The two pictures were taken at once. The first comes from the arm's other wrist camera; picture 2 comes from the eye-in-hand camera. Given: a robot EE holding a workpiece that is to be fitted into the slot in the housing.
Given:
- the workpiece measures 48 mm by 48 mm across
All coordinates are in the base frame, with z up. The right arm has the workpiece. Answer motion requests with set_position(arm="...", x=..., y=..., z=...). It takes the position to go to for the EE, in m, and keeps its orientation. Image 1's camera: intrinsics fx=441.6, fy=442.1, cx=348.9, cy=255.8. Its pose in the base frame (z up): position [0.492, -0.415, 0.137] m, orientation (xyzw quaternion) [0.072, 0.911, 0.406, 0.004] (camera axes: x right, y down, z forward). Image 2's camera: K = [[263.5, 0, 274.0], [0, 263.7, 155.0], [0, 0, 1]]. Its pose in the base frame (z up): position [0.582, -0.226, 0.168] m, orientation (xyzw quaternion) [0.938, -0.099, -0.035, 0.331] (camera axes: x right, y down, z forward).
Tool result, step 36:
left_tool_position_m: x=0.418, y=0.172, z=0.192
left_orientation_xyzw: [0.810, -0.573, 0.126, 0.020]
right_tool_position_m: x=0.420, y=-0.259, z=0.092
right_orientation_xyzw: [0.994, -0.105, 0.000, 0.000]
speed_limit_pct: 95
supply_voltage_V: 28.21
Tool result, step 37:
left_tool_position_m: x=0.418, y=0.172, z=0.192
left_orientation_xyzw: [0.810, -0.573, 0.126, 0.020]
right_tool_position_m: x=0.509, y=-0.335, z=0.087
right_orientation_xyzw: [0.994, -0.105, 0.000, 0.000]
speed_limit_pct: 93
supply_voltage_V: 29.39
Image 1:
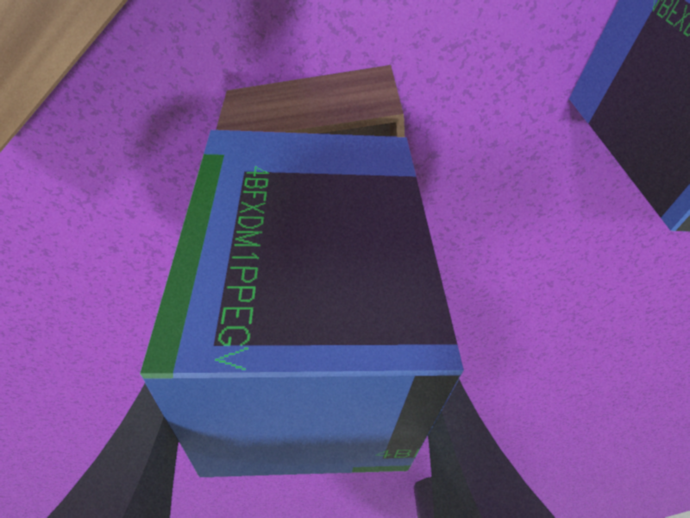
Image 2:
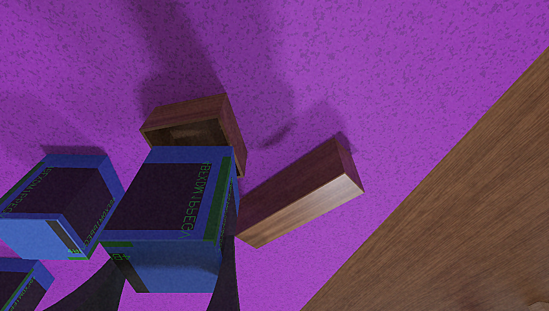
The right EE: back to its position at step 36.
set_position(arm="right", x=0.420, y=-0.259, z=0.092)

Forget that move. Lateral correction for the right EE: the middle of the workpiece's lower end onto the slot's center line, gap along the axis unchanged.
set_position(arm="right", x=0.506, y=-0.327, z=0.087)
